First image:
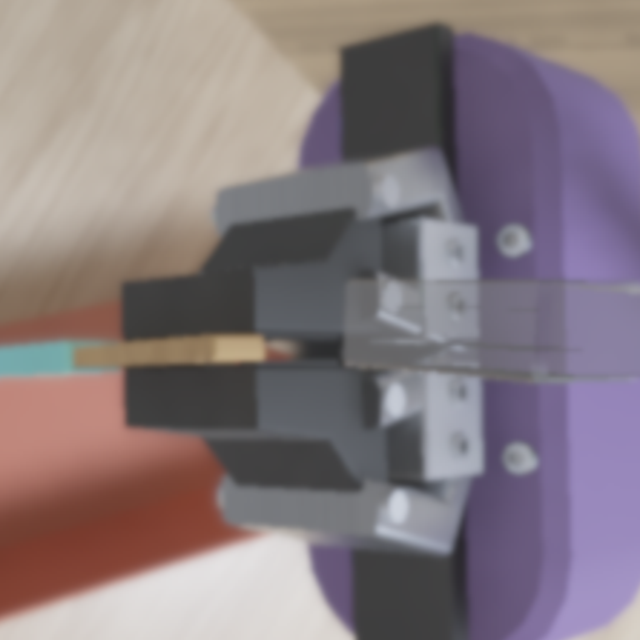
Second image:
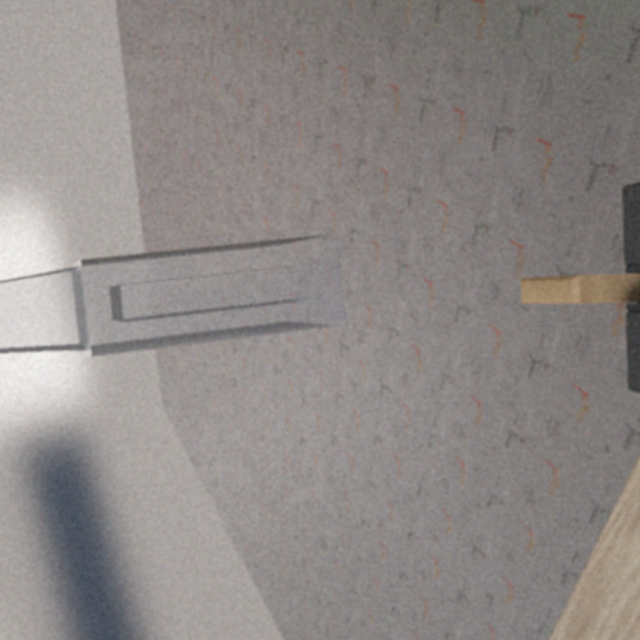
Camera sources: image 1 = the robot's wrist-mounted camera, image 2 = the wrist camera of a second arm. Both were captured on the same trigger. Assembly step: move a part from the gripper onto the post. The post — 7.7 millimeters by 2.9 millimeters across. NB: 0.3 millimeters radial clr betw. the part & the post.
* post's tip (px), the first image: (240, 347)
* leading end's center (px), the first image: (393, 323)
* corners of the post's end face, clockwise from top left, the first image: (216, 339), (262, 339), (262, 355), (217, 355)
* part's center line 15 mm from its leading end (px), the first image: (509, 327)
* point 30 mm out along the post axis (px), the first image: (417, 335)
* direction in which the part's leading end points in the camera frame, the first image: [-0.45, -0.07, 0.89]
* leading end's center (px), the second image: (311, 281)
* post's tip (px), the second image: (545, 290)
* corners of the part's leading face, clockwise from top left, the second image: (280, 245), (338, 232), (348, 325), (289, 321)
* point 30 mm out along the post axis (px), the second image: (281, 296)
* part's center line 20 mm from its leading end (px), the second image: (118, 303)
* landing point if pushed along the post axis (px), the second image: (544, 277)
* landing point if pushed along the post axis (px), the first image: (239, 335)
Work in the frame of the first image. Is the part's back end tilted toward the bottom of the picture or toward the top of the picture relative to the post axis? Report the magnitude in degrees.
down, 5°
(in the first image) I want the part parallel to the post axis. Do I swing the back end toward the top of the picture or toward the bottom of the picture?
up
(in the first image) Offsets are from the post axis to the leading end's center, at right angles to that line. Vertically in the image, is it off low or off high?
High
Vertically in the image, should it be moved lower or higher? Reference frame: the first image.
Lower
